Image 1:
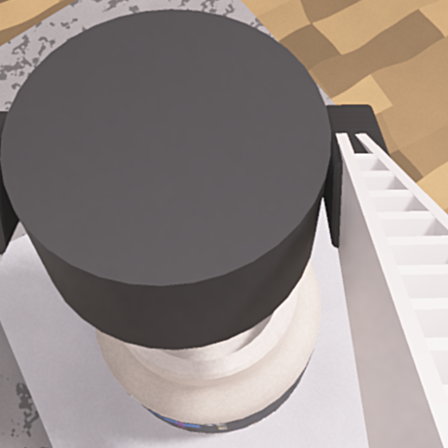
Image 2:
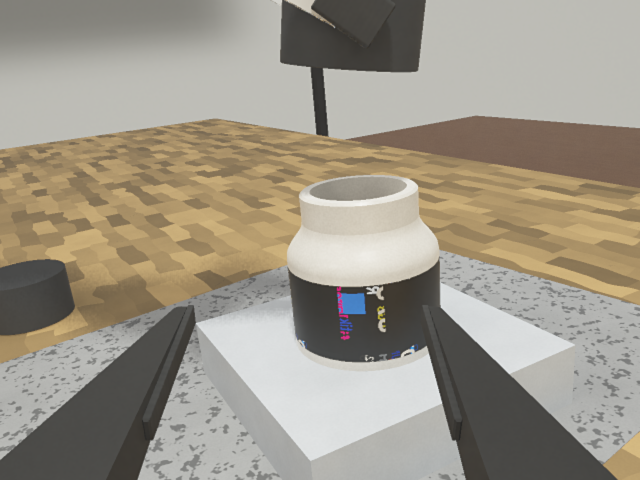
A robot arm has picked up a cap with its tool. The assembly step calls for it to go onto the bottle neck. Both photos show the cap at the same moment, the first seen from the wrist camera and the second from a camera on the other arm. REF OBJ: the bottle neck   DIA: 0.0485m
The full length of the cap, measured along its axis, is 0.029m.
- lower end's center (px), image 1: (179, 217)
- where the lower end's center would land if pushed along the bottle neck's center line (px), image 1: (195, 280)
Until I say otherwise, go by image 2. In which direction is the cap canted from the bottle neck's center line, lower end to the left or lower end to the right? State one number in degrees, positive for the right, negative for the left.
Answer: -8
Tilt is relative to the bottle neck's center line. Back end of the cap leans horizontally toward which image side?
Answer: Right
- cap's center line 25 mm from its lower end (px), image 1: (168, 147)
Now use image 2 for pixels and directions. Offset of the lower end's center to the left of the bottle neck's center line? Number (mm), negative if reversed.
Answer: 0.3
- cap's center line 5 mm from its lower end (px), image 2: (349, 52)
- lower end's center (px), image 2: (348, 66)
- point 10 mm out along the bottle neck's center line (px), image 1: (198, 268)
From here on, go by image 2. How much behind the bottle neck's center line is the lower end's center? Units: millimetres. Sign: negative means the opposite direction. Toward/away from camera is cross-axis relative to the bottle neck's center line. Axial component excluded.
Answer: 1.4
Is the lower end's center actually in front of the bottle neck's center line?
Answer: no
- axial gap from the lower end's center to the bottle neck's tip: 47.5 mm
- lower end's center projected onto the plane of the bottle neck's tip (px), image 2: (357, 187)
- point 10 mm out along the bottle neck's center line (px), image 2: (356, 163)
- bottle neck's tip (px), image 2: (357, 187)
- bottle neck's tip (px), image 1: (201, 279)
